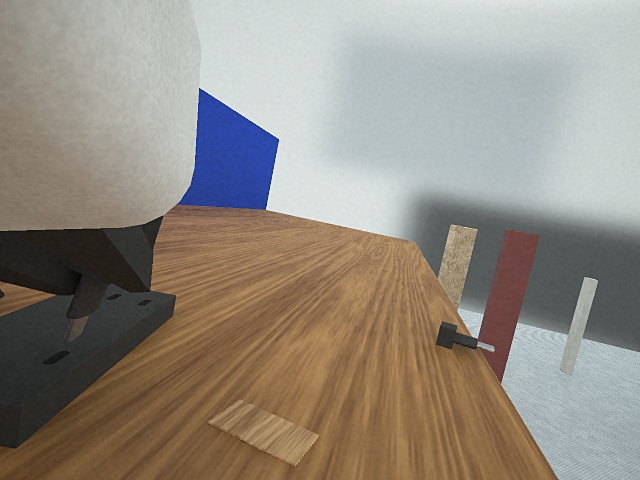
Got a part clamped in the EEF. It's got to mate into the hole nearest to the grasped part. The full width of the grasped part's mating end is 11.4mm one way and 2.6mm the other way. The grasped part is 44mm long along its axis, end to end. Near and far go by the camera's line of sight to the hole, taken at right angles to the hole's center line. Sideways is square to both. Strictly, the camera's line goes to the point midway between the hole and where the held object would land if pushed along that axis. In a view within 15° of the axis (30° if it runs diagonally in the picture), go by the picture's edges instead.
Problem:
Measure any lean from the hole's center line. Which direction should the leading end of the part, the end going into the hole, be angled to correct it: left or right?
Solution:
right

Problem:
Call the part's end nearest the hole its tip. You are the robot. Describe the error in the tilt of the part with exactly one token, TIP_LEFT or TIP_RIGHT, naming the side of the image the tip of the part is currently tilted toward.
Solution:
TIP_LEFT

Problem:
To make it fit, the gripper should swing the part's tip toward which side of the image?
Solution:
Right

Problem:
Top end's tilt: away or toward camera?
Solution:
toward

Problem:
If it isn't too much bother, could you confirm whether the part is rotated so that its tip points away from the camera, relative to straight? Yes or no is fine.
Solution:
Yes

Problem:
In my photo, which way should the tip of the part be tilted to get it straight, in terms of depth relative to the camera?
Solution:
Toward the camera

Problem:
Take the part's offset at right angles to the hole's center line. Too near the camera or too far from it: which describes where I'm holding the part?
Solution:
Too far from it.

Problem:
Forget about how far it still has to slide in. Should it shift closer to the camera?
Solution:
Yes

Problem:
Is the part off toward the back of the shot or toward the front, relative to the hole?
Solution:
Toward the back

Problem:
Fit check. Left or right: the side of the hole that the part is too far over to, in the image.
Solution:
Right
